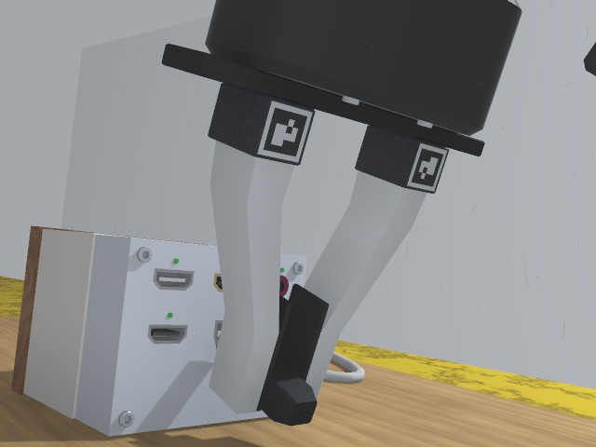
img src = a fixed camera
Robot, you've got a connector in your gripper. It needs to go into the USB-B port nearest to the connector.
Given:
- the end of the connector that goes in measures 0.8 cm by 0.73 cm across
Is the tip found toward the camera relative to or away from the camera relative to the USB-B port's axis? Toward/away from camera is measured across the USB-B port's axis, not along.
Toward

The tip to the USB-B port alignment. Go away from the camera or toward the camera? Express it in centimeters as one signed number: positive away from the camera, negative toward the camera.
0.16

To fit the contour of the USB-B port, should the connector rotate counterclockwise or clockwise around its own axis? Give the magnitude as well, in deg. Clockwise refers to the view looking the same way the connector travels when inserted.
Clockwise, 1°

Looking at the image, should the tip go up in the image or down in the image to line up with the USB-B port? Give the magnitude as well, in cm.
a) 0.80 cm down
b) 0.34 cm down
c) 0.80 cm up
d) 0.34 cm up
d
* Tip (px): (224, 343)
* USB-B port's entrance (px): (225, 333)
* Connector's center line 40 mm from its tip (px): (286, 398)
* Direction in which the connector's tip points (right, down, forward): [-0.61, -0.35, 0.71]
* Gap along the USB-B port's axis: 0.30 cm
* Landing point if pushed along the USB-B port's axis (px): (220, 341)
